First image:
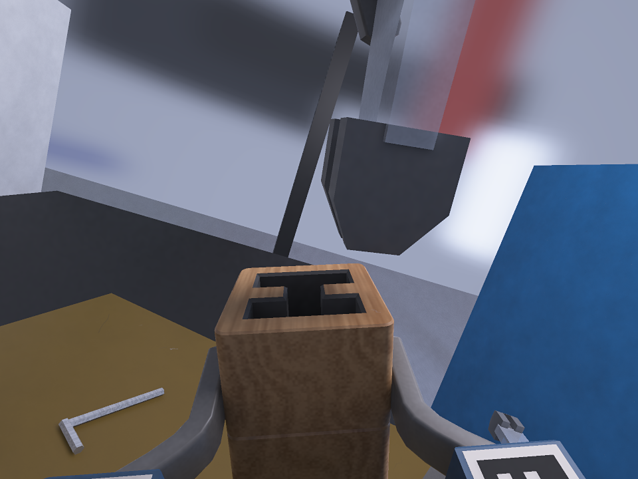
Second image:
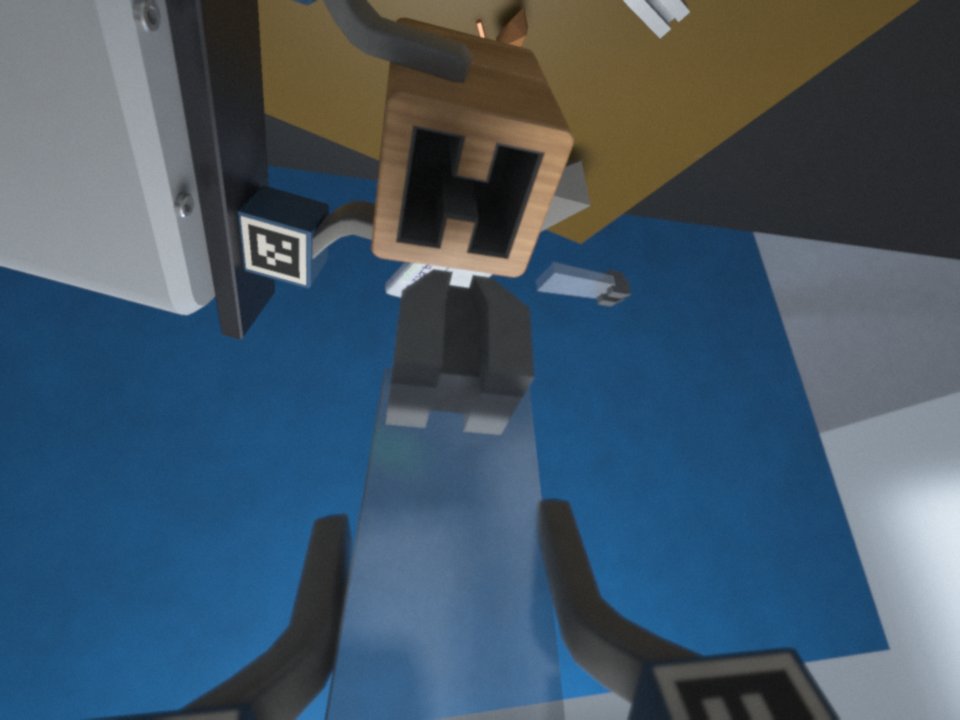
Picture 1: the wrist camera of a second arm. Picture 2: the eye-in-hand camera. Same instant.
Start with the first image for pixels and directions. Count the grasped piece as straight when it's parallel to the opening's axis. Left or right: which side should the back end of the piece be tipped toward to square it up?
Left
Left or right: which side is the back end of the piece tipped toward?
Right
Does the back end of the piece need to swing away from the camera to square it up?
Yes
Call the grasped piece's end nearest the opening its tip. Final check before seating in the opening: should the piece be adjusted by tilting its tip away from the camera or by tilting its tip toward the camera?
It should be adjusted by tilting its tip 1.8° toward the camera.
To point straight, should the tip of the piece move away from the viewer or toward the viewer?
toward
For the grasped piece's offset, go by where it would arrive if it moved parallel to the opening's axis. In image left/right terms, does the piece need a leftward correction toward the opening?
Yes
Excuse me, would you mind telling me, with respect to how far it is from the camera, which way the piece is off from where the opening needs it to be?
Too far from the camera
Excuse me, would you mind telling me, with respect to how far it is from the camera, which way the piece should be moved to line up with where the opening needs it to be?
Nearer the camera
